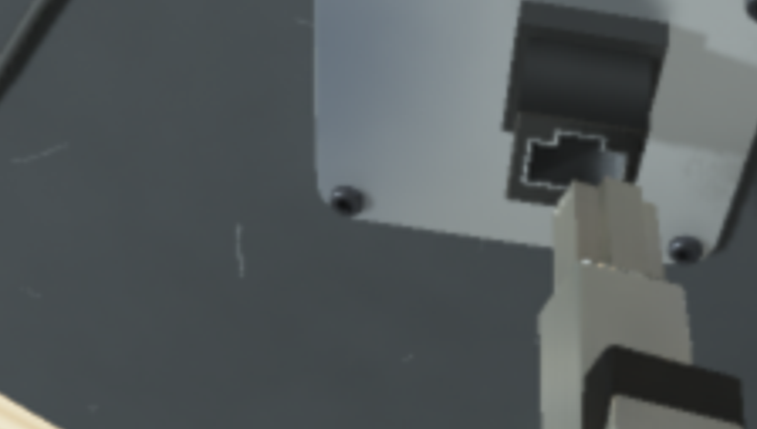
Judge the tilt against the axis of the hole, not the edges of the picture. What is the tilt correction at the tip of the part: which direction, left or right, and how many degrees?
Right, 5°
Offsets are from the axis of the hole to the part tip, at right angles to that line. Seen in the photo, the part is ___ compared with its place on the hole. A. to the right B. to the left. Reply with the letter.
A
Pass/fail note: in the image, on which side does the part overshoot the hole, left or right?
Right
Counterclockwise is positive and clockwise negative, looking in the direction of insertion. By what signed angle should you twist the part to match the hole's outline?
+16°
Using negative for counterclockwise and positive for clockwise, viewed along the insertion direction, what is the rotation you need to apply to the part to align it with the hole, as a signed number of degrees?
-16°
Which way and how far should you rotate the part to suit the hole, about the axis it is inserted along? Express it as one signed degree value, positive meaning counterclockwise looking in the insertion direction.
+16°
